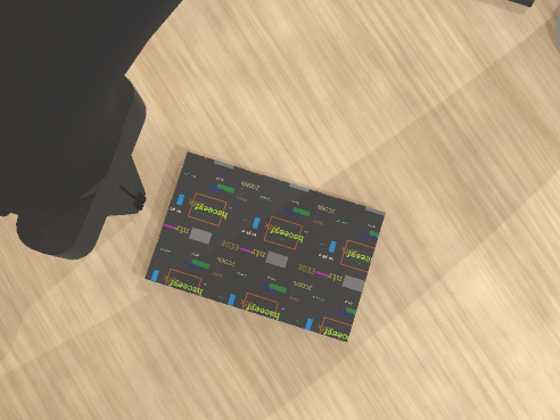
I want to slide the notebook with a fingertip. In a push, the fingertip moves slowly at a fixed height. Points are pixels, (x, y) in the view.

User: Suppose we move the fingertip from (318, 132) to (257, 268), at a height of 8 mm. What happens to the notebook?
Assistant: It slides along with almost no turn.
